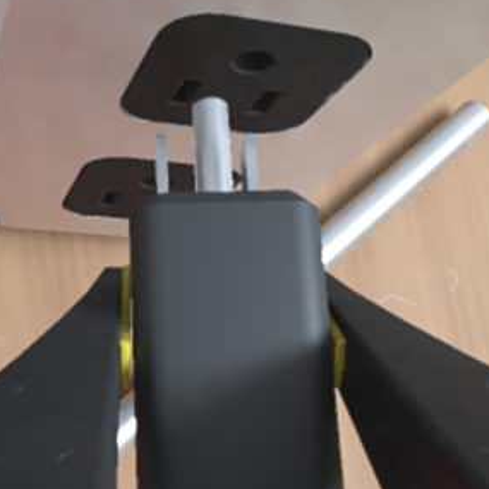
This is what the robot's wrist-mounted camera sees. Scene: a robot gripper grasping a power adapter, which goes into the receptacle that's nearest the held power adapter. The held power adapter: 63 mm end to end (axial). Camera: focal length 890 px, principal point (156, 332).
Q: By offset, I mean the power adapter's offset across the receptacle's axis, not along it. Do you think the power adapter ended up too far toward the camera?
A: Yes

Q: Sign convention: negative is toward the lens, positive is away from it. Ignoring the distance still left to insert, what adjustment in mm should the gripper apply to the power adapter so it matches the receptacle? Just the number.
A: 2.4

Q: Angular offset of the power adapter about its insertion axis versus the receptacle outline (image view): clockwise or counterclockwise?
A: counterclockwise

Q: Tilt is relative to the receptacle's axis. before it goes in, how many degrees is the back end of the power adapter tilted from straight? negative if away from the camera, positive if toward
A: +4°

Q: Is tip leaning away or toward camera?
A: away

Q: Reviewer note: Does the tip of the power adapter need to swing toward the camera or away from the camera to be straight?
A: The tip needs to swing 4° toward the camera.

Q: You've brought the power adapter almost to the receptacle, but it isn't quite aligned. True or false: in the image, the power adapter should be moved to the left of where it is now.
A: False

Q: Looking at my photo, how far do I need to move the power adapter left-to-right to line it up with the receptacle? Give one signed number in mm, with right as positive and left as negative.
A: +4.8 mm

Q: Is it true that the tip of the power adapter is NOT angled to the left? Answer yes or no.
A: no

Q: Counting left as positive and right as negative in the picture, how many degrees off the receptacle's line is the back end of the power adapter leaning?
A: -2°

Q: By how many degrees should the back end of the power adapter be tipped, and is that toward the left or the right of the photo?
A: 2°, toward the left.
